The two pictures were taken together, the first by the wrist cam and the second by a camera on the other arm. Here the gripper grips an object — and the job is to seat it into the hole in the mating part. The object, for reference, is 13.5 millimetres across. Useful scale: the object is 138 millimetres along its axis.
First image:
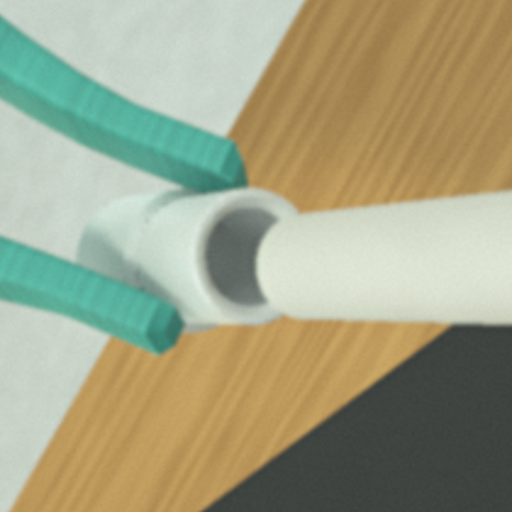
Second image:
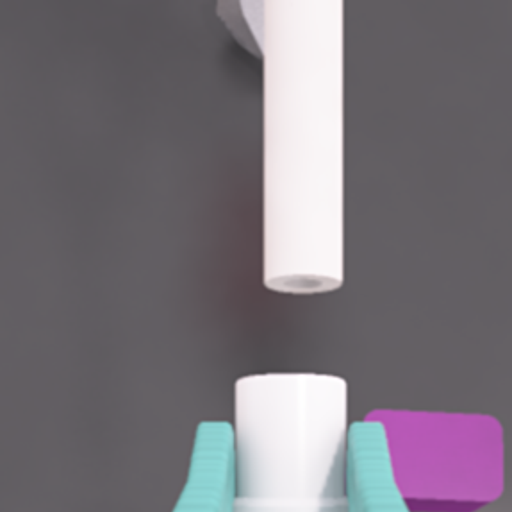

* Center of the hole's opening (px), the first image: (254, 256)
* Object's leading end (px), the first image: (303, 266)
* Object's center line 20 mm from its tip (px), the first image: (386, 263)
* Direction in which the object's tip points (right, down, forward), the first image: [-0.42, 0.03, 0.91]
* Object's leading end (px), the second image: (303, 283)
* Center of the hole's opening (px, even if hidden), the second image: (290, 381)
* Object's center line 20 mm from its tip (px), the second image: (303, 169)
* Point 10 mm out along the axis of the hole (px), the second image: (290, 324)
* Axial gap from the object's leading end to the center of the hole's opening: 17.0 mm
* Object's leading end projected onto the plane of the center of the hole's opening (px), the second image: (303, 380)
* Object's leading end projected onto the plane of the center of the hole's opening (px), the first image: (245, 268)
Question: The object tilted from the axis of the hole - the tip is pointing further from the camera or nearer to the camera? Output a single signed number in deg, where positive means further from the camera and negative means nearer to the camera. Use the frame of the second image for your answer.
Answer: 0
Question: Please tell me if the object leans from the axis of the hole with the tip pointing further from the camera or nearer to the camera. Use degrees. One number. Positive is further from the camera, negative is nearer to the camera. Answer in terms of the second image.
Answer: 0
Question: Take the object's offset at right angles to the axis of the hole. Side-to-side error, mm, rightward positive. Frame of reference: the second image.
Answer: 2.2 mm
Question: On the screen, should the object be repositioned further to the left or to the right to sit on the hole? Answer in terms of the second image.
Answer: It should be repositioned further to the left.
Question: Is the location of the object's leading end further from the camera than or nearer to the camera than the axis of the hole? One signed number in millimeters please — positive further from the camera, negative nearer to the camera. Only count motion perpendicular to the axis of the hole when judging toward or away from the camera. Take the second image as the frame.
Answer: -0.5
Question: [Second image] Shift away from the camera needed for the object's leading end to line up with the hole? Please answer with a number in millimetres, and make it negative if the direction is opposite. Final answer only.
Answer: 0.5
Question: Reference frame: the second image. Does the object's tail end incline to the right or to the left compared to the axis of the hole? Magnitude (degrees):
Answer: 0°
